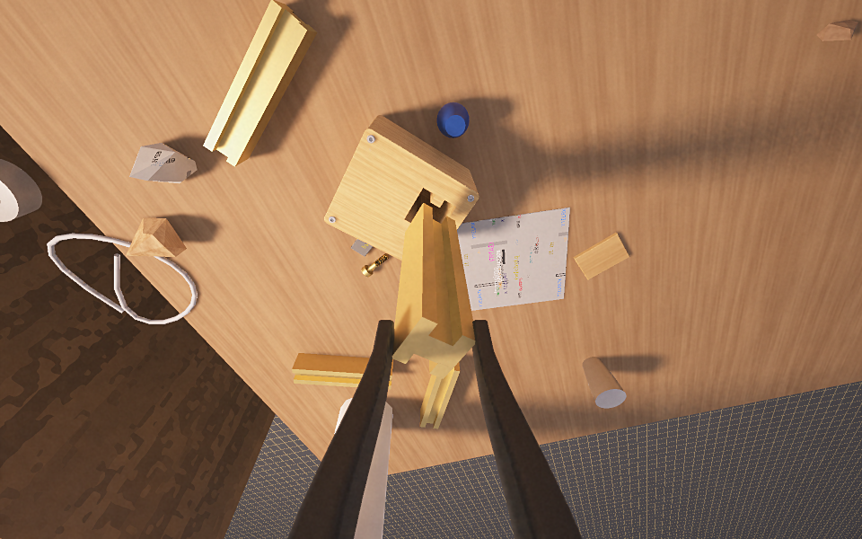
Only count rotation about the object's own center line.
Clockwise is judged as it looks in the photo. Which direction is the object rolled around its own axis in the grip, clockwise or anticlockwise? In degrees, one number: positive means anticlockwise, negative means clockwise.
-31
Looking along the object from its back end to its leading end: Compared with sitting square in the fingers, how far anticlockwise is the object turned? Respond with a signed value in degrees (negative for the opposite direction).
-31
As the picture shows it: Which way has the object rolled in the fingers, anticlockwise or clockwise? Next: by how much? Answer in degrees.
clockwise, 31 degrees
